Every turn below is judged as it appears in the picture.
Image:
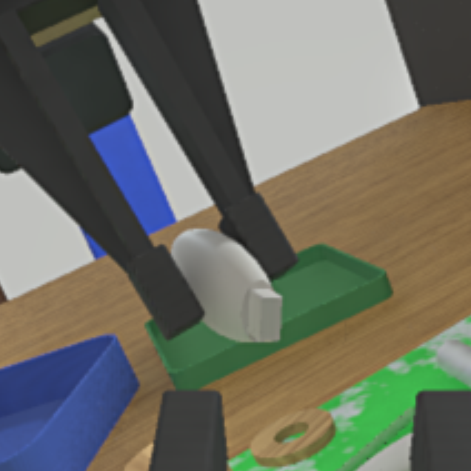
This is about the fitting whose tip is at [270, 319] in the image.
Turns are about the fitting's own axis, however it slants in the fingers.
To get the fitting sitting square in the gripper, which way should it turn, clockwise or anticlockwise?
anticlockwise
